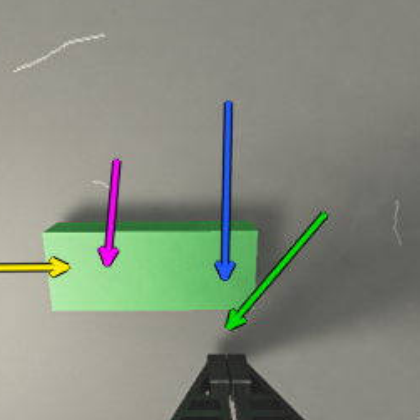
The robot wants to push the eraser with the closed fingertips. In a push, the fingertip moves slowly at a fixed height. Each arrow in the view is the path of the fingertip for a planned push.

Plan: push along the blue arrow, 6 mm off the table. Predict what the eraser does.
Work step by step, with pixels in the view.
The push goes from (228, 103) to (224, 277).
In the view, it goes mostly down.
The center of mass is at (153, 265).
The push's line passes right of the center of mass.
Pushing down, right of the center of mass, turns it clockwise.
Answer: It slides, and turns clockwise by about 30° (seen from above).
